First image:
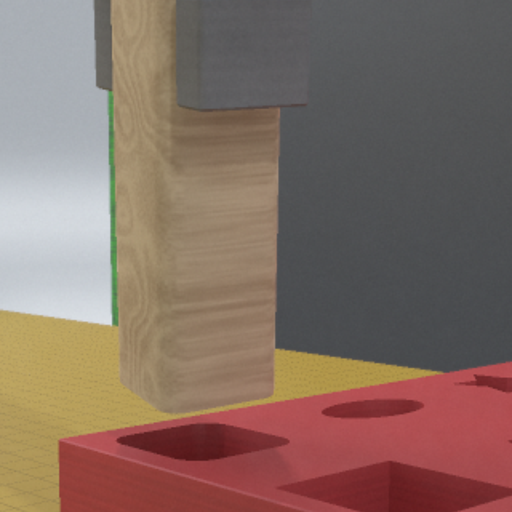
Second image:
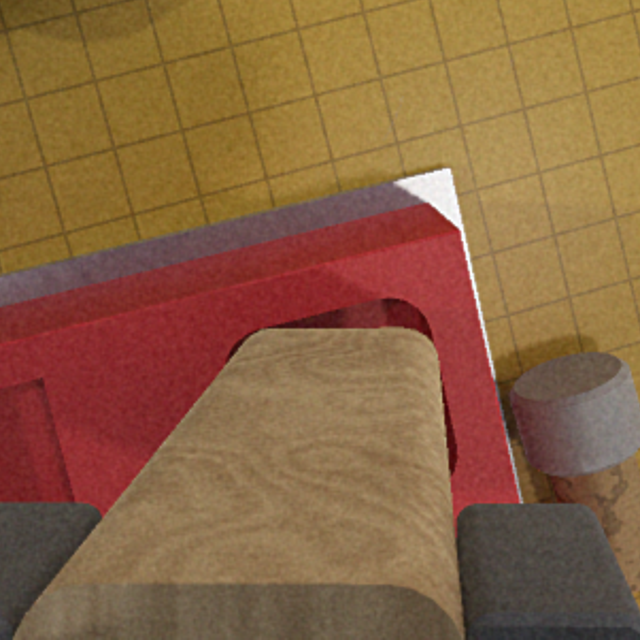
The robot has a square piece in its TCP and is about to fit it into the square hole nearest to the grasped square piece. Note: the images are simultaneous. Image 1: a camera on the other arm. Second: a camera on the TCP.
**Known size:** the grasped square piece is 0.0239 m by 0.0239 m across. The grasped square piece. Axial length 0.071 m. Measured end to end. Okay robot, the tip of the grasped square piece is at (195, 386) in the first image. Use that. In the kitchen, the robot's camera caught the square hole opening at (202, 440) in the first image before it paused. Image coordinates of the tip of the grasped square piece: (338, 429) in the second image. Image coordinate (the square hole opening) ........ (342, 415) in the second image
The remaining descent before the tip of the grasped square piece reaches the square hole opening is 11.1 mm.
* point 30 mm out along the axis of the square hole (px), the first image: (201, 285)
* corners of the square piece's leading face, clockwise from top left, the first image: (112, 377), (221, 359), (282, 395), (166, 416)
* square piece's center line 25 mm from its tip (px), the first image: (195, 257)
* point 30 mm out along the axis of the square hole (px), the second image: (367, 515)
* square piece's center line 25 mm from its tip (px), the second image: (319, 503)
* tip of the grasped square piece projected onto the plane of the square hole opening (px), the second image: (331, 399)
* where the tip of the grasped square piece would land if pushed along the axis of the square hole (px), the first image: (196, 443)

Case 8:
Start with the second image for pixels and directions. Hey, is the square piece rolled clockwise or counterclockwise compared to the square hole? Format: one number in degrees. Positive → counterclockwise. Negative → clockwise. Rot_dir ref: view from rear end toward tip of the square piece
-13

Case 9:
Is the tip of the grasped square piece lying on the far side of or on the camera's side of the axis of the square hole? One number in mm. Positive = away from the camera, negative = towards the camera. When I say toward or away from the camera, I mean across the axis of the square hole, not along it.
-2

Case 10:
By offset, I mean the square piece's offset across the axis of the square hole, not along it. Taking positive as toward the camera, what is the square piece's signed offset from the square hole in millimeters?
+2 mm

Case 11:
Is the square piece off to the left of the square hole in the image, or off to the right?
It's off to the left.

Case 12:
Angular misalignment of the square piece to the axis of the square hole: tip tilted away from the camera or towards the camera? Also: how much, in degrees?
6° away

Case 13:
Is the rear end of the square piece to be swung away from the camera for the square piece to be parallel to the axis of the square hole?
yes

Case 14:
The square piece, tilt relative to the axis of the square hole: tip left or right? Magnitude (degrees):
8° right

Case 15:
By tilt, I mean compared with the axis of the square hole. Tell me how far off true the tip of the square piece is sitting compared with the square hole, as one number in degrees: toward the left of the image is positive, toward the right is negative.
-8°
